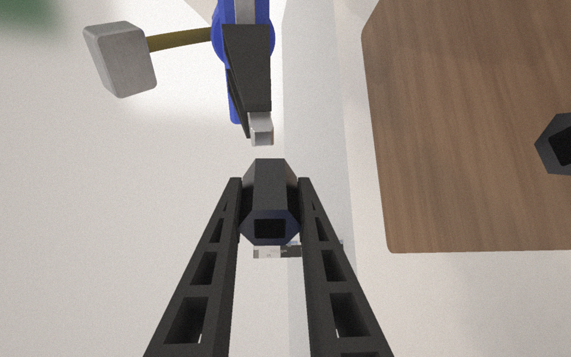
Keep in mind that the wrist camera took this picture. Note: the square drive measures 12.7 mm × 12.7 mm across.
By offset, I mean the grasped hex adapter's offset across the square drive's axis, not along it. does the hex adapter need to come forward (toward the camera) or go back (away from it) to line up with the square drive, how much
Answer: forward, 7.2 mm

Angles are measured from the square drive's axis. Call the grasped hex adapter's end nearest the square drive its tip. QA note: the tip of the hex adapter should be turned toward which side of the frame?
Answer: Left

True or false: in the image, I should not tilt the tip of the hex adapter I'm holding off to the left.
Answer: False
